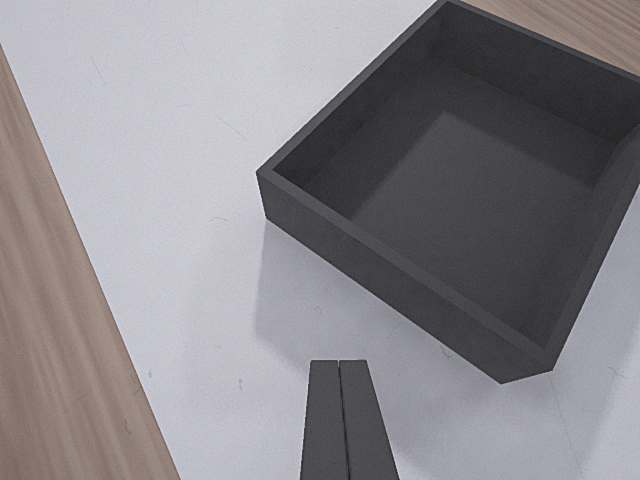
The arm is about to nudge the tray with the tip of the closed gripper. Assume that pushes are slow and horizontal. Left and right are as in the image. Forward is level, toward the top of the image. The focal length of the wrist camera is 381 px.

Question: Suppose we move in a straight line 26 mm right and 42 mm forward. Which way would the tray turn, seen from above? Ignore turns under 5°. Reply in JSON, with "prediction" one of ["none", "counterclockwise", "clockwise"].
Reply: {"prediction": "none"}
